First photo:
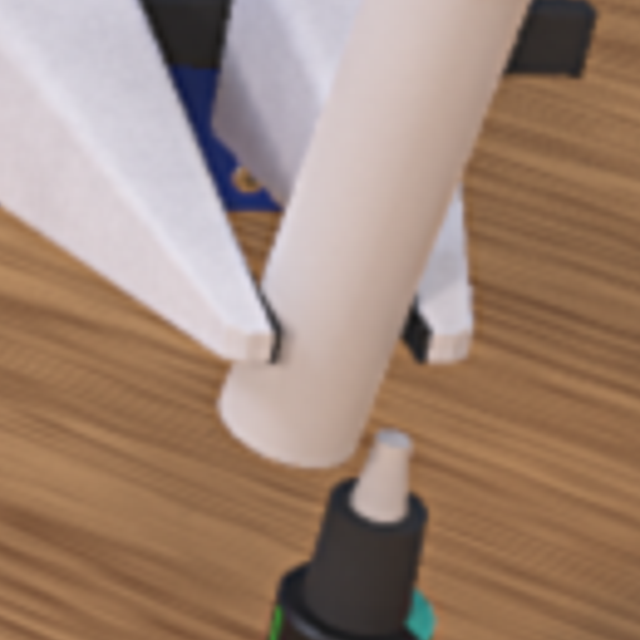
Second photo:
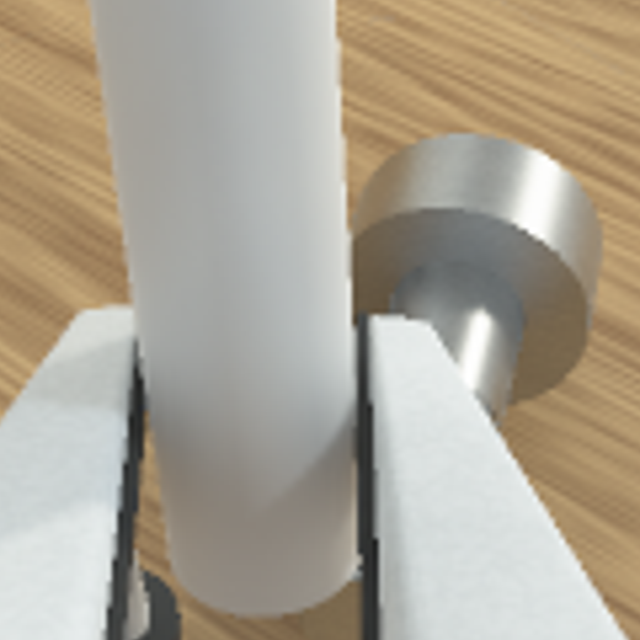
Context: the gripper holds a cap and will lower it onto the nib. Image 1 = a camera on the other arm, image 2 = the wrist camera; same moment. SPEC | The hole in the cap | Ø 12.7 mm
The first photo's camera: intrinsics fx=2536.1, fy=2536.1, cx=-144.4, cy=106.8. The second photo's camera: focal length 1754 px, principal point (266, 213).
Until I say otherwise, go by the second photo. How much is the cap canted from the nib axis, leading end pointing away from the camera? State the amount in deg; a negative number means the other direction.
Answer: -5
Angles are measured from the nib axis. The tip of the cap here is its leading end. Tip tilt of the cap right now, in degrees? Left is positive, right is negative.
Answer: -6°
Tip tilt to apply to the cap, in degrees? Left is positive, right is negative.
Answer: +6°
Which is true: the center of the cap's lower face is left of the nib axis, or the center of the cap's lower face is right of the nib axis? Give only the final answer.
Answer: right
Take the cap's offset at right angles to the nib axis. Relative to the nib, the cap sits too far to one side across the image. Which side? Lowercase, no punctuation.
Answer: right
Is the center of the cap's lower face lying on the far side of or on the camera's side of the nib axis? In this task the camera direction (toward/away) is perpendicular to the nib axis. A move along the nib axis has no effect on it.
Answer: camera's side
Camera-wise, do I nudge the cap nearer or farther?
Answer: farther
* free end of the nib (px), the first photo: (393, 439)
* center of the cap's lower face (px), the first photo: (287, 424)
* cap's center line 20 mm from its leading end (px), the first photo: (344, 269)
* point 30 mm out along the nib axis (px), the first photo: (450, 192)
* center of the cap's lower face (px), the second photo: (266, 545)
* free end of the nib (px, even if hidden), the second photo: (109, 546)
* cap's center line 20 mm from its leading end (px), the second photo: (246, 339)
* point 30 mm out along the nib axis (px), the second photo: (98, 246)
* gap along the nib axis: 1.4 mm
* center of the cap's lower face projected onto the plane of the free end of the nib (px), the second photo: (266, 557)
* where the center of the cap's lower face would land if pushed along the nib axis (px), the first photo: (284, 436)
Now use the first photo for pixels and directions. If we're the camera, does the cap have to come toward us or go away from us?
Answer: away from us
